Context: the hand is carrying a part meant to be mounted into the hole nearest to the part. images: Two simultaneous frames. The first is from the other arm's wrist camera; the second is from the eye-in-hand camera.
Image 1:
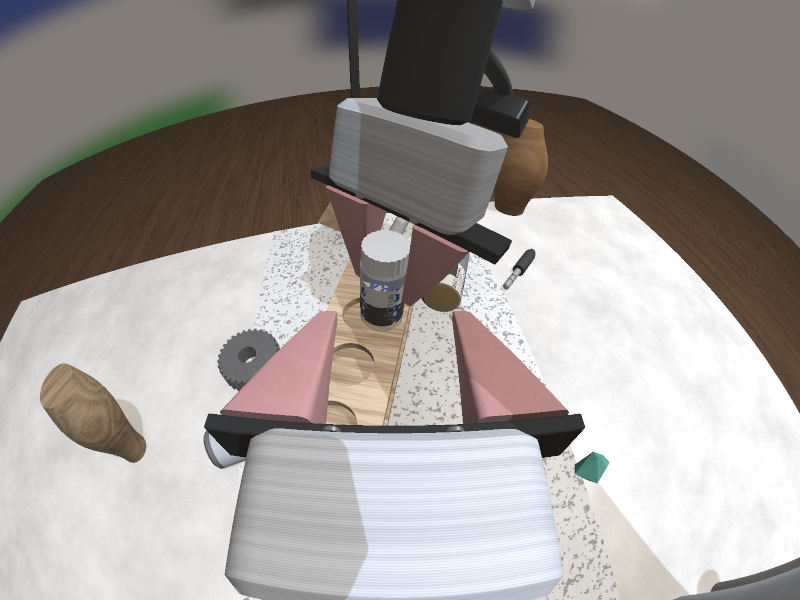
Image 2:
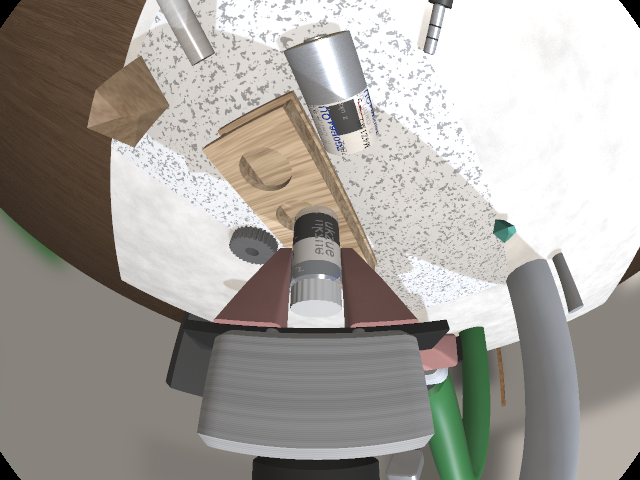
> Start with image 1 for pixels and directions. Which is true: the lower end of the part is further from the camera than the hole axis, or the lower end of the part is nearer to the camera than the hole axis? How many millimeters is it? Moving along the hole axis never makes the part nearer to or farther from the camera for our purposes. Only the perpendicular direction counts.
Nearer, 6.2 mm
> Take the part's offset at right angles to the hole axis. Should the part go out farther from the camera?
Yes
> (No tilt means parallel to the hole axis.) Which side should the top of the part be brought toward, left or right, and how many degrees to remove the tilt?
Left, 3.9°
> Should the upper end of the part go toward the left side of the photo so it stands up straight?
Yes
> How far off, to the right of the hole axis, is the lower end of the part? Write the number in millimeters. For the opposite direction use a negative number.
11.4
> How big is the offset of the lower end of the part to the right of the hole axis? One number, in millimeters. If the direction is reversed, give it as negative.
11.4
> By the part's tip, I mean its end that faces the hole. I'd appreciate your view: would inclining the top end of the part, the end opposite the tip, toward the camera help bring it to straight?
No
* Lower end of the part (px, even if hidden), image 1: x=381, y=315
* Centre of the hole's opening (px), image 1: x=365, y=313
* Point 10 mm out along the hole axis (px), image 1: x=364, y=303
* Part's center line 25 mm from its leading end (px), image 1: x=382, y=292
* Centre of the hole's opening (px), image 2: x=298, y=217
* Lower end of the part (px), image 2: x=316, y=218
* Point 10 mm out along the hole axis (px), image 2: x=296, y=228
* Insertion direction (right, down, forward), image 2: [0.09, -0.79, 0.60]
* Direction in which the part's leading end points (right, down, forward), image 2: [-0.01, -0.80, 0.60]
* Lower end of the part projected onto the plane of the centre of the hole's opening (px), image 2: x=316, y=215
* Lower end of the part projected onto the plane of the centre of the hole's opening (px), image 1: x=381, y=318
